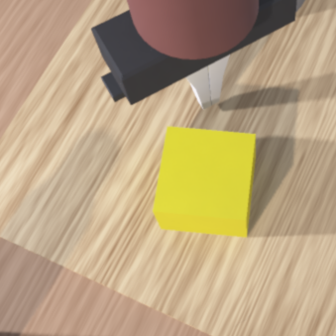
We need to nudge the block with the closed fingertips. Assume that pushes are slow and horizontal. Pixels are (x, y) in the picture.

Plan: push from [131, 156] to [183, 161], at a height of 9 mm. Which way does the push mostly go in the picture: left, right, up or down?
right

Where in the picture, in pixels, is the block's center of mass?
[207, 182]

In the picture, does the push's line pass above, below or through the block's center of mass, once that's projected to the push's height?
Above it

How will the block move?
It slides, and turns clockwise by about 20° (seen from above).
